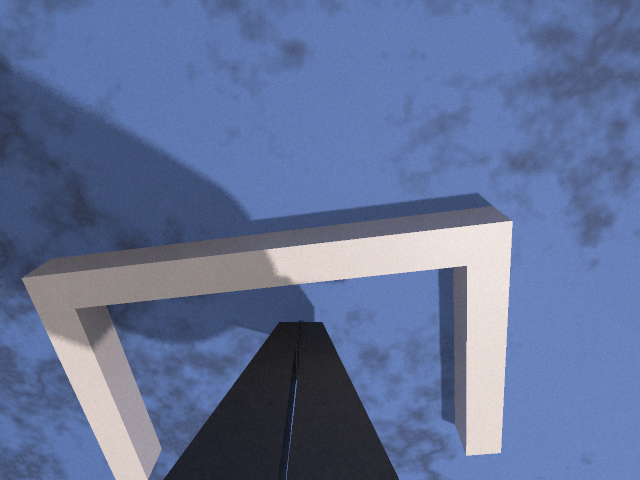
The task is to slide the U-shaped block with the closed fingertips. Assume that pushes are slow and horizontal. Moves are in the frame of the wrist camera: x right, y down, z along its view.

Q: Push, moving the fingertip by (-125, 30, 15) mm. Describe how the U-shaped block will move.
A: It slides along with almost no turn.
